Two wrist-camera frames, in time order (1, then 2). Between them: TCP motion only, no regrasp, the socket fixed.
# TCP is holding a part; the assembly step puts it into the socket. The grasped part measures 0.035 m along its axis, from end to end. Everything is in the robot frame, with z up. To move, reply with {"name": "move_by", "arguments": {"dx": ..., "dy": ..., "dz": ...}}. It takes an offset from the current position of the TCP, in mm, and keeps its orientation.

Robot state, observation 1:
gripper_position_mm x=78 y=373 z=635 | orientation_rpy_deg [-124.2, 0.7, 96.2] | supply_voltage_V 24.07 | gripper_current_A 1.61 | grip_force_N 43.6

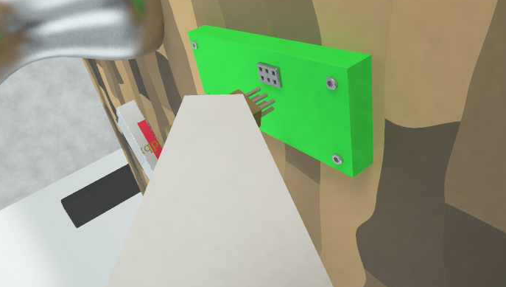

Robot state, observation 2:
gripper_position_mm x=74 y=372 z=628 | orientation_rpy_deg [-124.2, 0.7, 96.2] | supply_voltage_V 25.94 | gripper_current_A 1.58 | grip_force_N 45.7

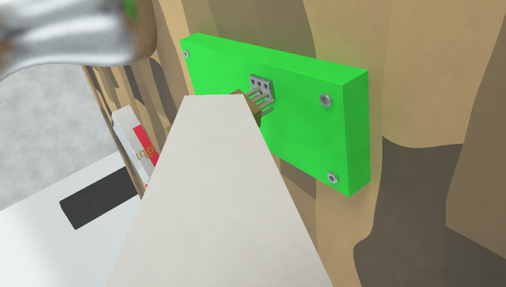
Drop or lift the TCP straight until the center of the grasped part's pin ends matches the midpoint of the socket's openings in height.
{"name": "move_by", "arguments": {"dx": 0, "dy": 0, "dz": -3}}
